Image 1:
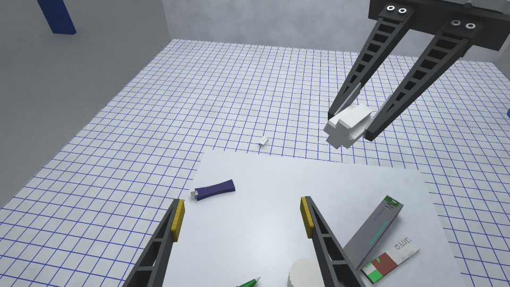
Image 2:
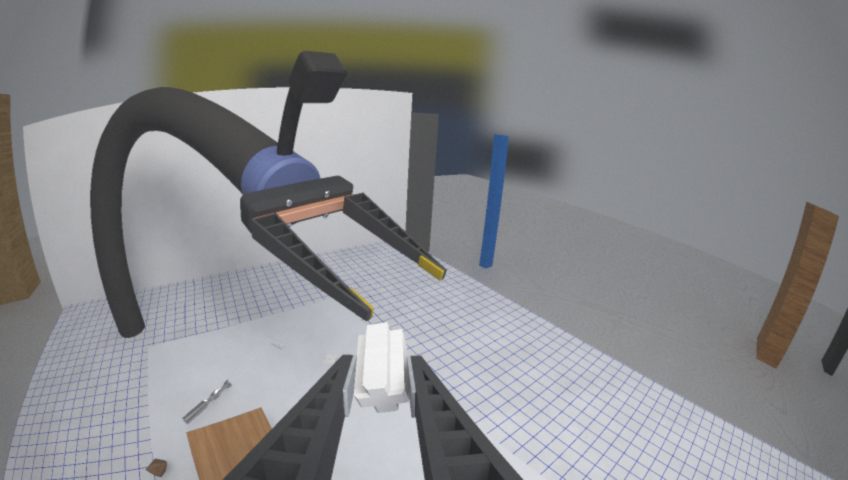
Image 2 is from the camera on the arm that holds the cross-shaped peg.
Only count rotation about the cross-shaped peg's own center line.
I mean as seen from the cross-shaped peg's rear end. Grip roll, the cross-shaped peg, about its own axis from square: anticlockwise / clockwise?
anticlockwise
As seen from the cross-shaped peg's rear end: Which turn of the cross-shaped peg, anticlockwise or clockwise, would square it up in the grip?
clockwise
